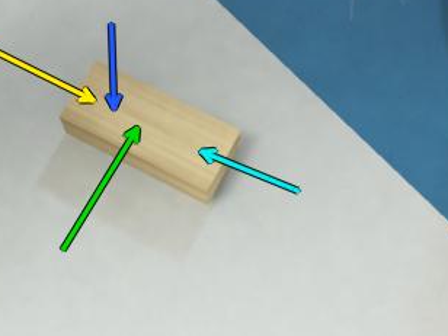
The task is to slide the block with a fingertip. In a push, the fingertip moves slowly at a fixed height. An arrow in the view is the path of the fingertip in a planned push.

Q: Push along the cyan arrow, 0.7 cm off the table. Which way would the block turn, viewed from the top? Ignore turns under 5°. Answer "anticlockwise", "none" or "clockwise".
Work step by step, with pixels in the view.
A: The push goes from (297, 190) to (201, 151).
In the view, it goes mostly left.
The center of mass is at (151, 131).
The push's line passes through the center of mass.
Pushing left, through the center of mass, slides it with almost no turn.
Answer: none
